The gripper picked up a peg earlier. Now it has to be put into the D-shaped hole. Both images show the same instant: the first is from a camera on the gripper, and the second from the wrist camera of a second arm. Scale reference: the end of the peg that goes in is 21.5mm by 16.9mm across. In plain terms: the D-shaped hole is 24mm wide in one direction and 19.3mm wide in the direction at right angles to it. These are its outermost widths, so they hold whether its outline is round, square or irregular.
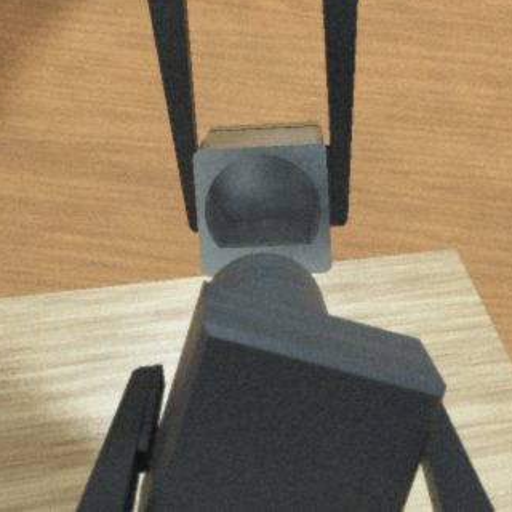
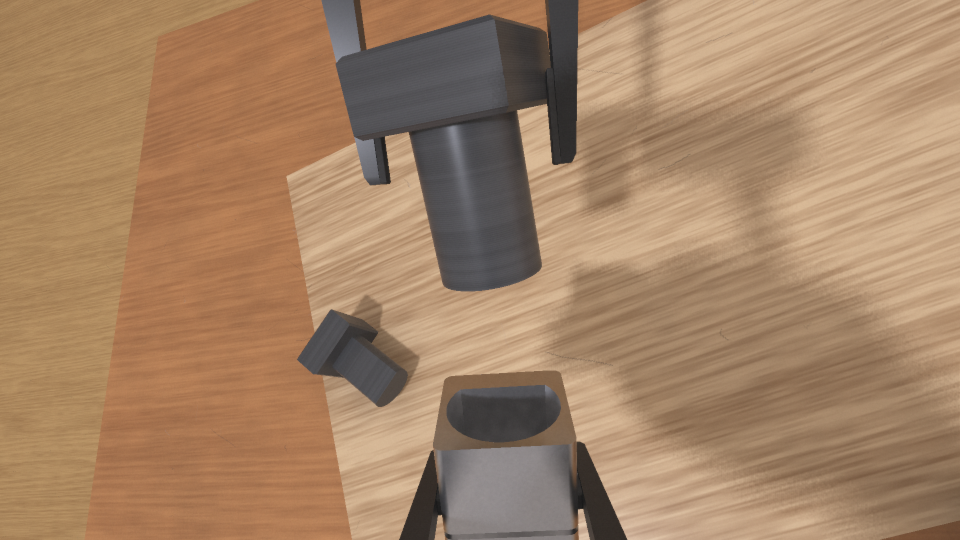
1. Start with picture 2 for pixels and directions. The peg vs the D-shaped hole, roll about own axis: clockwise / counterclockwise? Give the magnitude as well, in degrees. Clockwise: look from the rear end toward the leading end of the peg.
clockwise, 20.5°

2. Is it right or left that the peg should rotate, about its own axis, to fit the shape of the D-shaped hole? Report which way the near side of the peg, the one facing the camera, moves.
right

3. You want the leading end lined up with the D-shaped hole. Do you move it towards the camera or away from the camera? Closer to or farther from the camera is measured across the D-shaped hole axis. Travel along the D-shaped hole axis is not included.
towards

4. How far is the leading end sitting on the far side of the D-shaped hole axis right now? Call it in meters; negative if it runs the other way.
0.0105

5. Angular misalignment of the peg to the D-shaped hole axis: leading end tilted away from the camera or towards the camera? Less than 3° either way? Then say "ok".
ok

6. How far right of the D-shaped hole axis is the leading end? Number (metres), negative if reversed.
-0.0002
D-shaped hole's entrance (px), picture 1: [262, 211]
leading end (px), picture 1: [262, 312]
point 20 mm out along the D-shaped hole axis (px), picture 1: [257, 242]
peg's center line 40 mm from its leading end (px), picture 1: [284, 444]
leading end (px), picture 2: [491, 272]
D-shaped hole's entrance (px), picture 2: [503, 405]
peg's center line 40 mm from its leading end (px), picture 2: [453, 75]
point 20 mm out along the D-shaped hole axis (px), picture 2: [496, 318]
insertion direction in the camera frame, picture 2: [0.08, 0.95, 0.31]
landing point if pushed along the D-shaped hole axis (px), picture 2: [500, 379]
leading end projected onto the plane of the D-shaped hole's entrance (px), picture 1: [268, 261]

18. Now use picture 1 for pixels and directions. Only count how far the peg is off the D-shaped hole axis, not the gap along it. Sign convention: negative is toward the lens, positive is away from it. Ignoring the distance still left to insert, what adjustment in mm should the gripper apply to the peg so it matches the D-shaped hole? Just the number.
-10.2

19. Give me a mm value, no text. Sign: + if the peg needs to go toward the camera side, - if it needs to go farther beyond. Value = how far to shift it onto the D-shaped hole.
10.2

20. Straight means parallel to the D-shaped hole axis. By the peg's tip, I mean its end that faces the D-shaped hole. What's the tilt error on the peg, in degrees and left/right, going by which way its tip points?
6.4° left

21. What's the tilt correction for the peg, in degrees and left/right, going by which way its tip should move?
6.4° right
